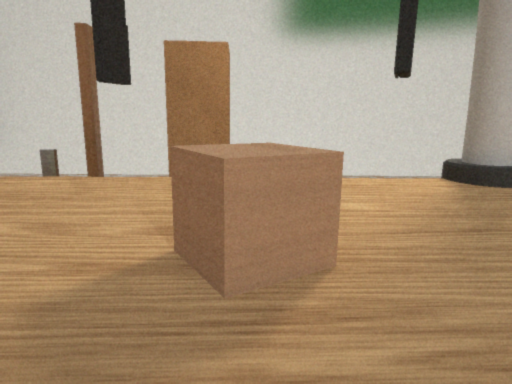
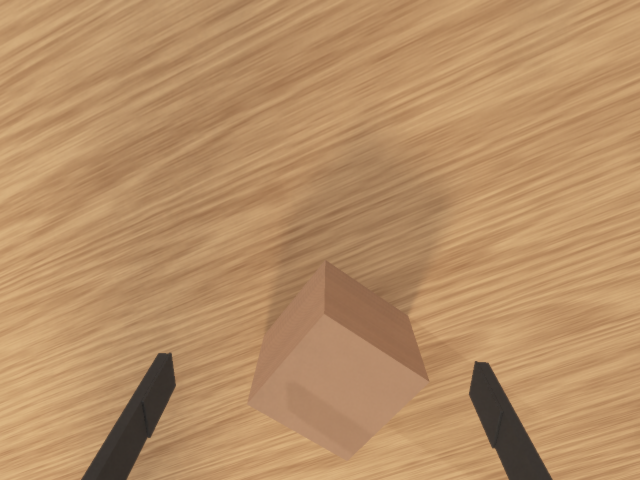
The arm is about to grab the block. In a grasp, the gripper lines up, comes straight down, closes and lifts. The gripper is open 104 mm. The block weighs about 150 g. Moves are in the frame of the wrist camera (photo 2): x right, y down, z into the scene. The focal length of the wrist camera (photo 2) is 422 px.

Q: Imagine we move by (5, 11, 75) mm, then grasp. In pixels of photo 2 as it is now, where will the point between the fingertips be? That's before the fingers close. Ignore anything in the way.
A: (331, 348)

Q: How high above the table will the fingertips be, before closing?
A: 13 mm

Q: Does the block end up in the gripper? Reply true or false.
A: true

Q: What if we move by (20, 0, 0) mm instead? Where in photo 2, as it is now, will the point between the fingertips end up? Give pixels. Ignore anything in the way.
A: (380, 373)

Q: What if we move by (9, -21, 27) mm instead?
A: (342, 302)

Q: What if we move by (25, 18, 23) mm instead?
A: (383, 399)
